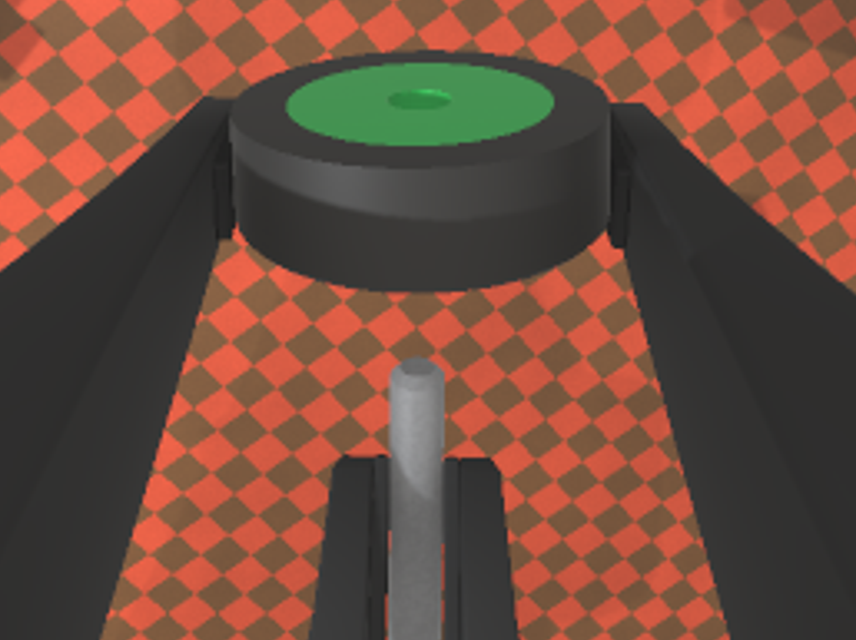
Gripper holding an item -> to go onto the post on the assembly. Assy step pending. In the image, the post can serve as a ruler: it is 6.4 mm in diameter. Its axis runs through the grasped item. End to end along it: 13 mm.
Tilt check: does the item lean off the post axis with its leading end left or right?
Right
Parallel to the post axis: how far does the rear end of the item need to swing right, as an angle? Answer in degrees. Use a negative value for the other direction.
1.8
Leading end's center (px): x=422, y=208
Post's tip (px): x=417, y=366
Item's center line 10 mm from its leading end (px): x=420, y=123
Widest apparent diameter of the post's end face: 35 px
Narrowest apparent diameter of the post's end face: 20 px
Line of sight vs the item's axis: 66.8°
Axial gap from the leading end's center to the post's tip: 20.1 mm
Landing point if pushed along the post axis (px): x=420, y=372
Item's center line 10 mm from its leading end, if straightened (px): x=423, y=123
